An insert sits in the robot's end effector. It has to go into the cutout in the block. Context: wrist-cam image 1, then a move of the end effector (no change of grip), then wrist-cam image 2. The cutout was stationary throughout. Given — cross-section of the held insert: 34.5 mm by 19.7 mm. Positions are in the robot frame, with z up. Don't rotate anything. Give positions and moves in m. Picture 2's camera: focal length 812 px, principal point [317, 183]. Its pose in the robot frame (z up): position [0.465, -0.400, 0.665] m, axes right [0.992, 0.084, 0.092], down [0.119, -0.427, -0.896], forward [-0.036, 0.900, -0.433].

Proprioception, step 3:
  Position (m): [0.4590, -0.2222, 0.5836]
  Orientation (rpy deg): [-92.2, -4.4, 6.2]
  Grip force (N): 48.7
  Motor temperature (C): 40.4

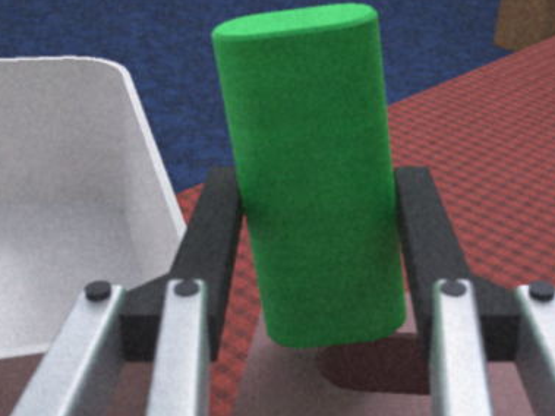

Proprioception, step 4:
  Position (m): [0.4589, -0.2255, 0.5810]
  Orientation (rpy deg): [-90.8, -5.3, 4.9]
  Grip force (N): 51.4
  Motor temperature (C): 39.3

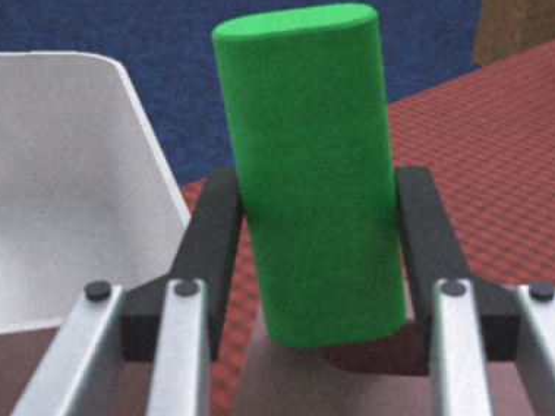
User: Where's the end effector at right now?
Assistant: [0.4589, -0.2255, 0.5810]
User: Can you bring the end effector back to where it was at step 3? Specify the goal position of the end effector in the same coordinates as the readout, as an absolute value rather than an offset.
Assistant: [0.4590, -0.2222, 0.5836]
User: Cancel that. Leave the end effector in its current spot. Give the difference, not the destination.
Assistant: [0.0000, 0.0000, 0.0000]
